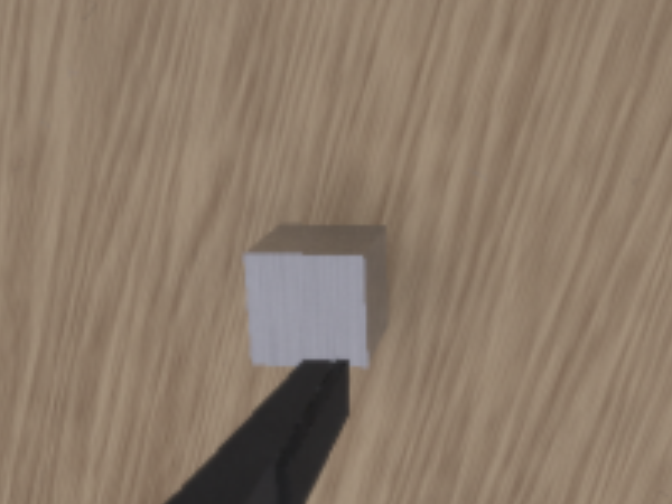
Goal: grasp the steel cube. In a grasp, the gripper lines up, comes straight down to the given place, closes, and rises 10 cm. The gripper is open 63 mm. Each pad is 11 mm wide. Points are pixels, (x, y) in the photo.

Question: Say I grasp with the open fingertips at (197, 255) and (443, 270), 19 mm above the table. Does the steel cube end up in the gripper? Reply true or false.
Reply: true
